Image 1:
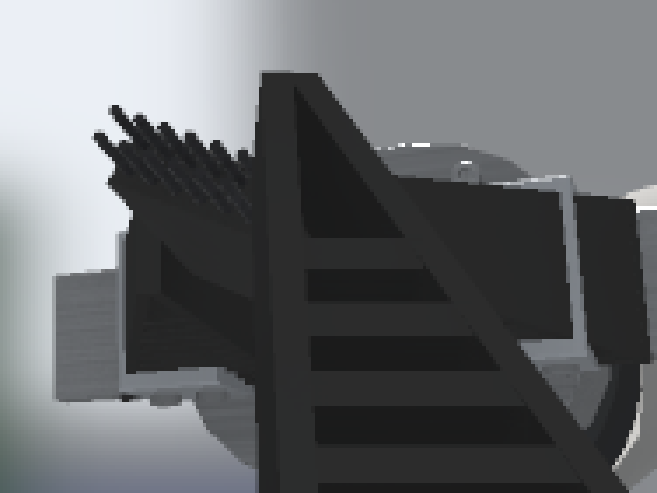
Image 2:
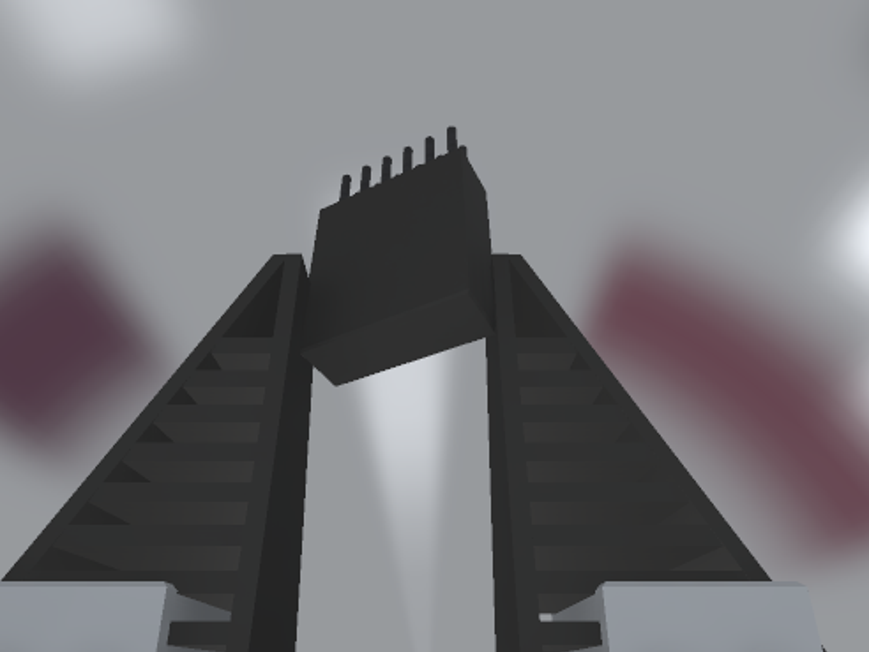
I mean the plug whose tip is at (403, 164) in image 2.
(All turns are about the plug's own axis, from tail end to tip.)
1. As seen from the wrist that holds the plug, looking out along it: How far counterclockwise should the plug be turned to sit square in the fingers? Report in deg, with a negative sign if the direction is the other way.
-28
